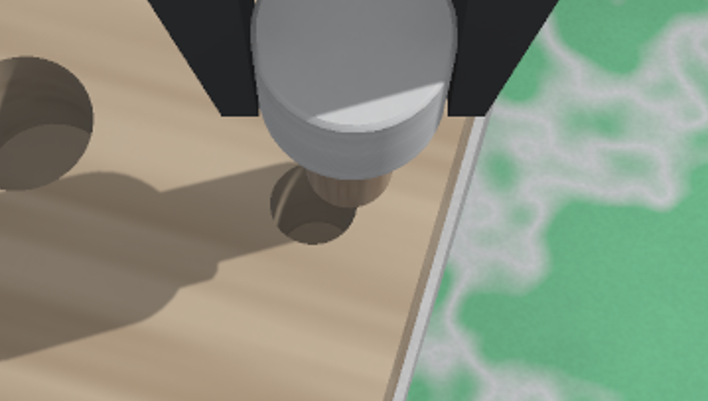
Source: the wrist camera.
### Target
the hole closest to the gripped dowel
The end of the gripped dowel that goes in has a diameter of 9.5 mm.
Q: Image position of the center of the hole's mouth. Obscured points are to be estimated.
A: (313, 203)

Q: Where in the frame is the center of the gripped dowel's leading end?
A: (349, 168)

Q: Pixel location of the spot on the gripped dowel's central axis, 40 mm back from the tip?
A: (354, 40)

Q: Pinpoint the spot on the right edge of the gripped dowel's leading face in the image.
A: (381, 167)

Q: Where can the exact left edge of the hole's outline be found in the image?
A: (270, 204)

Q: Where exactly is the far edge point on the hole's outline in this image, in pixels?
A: (312, 162)

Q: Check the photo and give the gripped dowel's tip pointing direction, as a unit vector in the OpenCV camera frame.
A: [-0.01, 0.23, 0.97]

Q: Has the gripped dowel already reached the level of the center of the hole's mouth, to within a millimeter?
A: No

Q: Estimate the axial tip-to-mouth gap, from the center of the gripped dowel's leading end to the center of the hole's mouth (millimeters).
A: 7.3 mm

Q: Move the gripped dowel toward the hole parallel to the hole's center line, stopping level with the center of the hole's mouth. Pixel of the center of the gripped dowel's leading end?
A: (349, 192)

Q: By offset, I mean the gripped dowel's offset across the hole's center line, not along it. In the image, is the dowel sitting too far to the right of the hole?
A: Yes

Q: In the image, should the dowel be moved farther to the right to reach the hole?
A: No

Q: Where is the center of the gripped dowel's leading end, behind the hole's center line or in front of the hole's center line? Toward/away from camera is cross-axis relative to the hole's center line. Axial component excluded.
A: Behind

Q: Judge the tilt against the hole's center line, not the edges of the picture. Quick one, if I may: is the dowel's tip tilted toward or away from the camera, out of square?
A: Away

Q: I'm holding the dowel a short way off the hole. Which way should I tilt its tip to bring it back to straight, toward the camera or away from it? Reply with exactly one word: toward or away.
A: toward
